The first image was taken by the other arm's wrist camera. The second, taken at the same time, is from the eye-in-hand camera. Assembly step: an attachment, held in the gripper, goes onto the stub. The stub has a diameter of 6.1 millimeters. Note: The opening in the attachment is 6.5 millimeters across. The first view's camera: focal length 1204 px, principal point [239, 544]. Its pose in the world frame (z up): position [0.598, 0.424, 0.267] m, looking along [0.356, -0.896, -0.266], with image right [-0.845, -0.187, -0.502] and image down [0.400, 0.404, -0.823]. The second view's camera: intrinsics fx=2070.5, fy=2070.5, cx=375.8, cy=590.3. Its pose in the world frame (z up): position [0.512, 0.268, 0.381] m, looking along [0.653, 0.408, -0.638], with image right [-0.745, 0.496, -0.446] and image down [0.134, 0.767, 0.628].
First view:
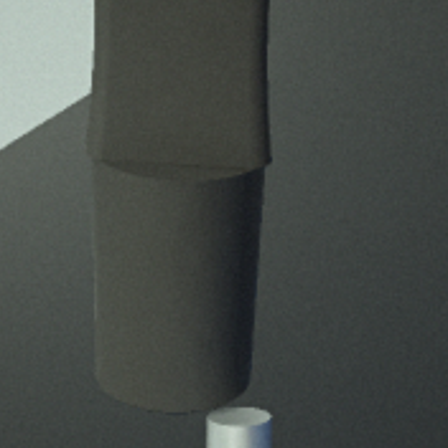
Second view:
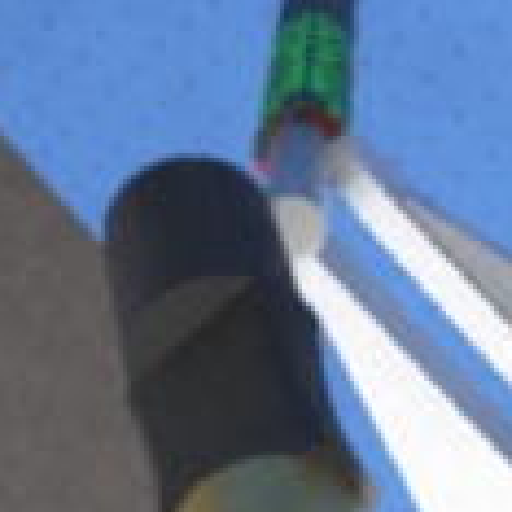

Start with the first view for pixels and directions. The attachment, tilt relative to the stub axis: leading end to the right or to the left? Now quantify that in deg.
left, 3°

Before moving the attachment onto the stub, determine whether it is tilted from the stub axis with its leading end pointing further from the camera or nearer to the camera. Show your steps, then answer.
If it were straight, the attachment would be seen about 74° from end-on
It's seen about 61° from end-on
Its back end leans 74 - 61 = 13° nearer to the camera, so its leading end points further from the camera
Final answer: further

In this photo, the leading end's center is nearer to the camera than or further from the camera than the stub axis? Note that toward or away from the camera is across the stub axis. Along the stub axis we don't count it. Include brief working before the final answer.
The first view: leading end at [173, 375], stub at [239, 416]
The second view: leading end at [189, 234], stub at [292, 229]
Let g be the gap along the axis, d the offset away from the first view's camera, and s the offset to the right in the first view
s ≈ -6.4 mm
In the first view it looks 4.1 mm out along the axis: 0.95 g + 0.31 d + 0.01 s = 4.1
In the second view it looks -8.9 mm across the axis (right is positive): -0.77 d + 0.64 s = -8.9
Solving: g = 2.3 mm, d = 6.2 mm
Final answer: further
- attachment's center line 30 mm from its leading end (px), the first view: [181, 68]
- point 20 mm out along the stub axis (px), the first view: [239, 205]
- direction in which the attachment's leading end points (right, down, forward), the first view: [-0.05, 0.79, 0.60]
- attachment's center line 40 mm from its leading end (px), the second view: [251, 476]
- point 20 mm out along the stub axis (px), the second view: [282, 307]
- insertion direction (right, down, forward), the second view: [0.00, -0.47, 0.88]
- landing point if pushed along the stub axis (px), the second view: [192, 226]
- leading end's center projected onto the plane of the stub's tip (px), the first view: [174, 397]

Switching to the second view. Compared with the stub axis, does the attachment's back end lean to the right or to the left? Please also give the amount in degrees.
right, 12°

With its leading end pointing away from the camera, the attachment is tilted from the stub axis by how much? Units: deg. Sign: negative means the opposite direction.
-5

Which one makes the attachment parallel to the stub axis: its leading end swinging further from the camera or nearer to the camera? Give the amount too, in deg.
further, 5°
